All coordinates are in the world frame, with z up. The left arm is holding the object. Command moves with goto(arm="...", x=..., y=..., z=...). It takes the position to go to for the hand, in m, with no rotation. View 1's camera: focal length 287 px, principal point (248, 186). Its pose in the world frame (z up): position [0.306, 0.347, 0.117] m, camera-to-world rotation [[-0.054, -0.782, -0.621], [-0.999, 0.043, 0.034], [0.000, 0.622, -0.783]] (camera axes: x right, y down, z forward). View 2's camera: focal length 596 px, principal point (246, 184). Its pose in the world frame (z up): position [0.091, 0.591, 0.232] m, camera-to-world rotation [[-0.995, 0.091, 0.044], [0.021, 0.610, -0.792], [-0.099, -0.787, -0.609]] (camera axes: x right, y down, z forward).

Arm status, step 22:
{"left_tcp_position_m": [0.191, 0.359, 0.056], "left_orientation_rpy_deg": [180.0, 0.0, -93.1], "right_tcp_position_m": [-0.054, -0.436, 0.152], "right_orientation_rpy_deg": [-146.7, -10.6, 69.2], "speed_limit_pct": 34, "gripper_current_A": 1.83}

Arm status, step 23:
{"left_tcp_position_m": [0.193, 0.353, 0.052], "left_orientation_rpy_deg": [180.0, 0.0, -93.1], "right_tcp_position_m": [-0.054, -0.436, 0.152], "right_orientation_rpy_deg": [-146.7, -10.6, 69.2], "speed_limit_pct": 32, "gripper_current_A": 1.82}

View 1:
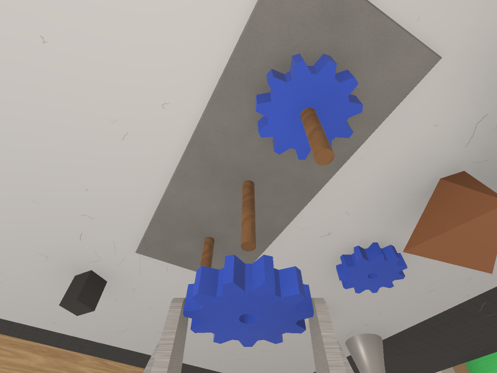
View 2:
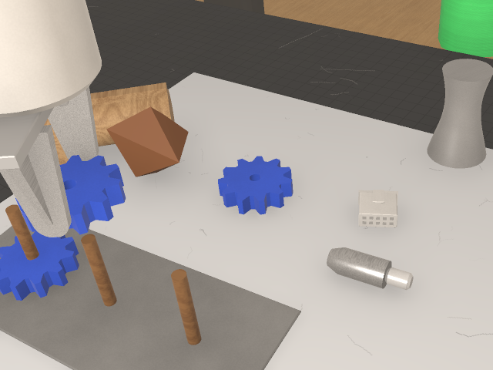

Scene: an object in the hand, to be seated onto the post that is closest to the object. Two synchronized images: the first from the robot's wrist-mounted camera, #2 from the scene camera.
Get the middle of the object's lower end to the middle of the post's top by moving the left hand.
goto(arm="left", x=0.193, y=0.353, z=0.027)
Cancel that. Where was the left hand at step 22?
[0.191, 0.359, 0.056]
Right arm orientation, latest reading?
[-146.7, -10.6, 69.2]
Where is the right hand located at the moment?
[-0.054, -0.436, 0.152]
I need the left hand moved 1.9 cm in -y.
goto(arm="left", x=0.193, y=0.334, z=0.052)
